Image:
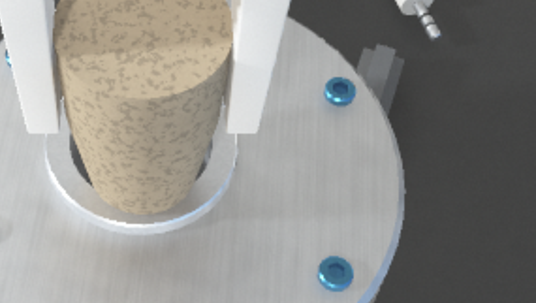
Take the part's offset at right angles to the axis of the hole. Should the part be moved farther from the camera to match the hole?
Yes
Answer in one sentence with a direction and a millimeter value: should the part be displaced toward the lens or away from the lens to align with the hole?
It should be displaced 7 mm away from the lens.
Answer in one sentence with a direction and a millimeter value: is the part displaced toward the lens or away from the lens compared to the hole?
It is displaced 7 mm toward the lens.
